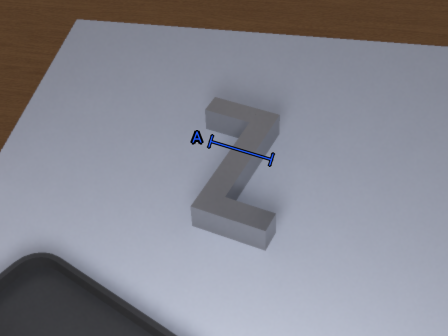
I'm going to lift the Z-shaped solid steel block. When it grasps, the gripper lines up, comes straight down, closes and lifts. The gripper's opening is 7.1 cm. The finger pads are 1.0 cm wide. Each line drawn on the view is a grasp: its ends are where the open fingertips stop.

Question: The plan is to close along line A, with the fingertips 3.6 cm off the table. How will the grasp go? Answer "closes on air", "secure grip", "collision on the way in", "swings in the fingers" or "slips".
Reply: closes on air
